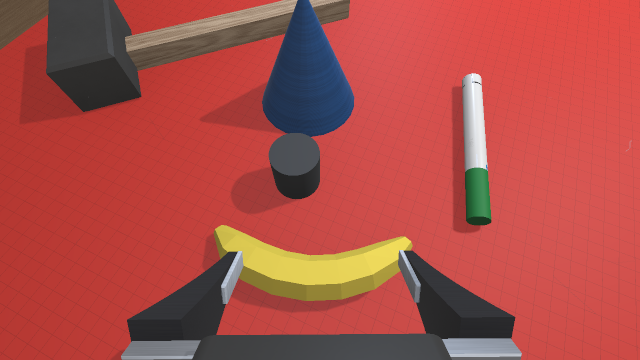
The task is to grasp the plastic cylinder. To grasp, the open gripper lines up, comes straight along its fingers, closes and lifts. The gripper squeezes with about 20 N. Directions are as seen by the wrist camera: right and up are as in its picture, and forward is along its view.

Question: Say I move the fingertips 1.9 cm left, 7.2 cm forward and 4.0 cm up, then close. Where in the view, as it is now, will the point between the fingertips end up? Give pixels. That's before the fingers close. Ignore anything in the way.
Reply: (291, 172)

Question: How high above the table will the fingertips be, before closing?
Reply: 3.8 cm

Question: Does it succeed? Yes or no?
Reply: No

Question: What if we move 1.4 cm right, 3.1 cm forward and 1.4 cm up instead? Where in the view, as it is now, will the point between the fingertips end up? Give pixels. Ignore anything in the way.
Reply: (346, 217)

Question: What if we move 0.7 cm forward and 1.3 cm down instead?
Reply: (320, 281)
